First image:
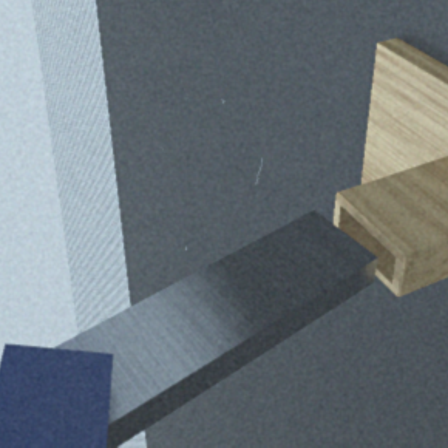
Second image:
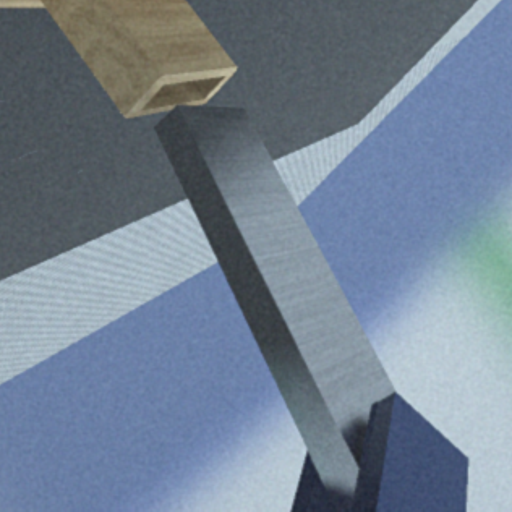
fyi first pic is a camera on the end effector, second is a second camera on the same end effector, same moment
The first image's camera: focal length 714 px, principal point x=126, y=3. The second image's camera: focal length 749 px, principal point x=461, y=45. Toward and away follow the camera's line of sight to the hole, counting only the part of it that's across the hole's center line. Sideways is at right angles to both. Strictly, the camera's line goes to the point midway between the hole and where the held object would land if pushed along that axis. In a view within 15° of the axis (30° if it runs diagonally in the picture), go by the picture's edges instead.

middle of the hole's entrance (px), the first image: x=365, y=243
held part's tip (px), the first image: x=342, y=245
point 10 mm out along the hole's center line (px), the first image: x=325, y=257
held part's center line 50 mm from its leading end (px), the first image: x=147, y=358
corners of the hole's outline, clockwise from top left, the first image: x=340, y=204, x=396, y=257, x=392, y=284, x=337, y=230
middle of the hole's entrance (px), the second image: x=185, y=92
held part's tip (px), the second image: x=201, y=117
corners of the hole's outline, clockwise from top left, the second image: x=163, y=84, x=226, y=75, x=204, y=99, x=139, y=110
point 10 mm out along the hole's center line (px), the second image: x=216, y=134
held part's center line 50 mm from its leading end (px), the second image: x=327, y=365
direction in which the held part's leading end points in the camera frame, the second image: [-0.53, -0.77, 0.36]
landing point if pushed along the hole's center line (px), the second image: x=184, y=95
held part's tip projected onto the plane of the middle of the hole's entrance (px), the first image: x=363, y=237
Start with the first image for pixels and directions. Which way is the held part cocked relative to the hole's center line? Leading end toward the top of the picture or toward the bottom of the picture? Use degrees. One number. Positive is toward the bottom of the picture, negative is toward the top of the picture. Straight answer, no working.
-7
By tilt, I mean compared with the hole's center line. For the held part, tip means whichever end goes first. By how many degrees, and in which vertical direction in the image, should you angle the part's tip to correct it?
7° down
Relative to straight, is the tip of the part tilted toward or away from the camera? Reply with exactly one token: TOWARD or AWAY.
AWAY
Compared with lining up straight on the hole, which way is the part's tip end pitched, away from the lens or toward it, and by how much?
Away from the lens, 9°
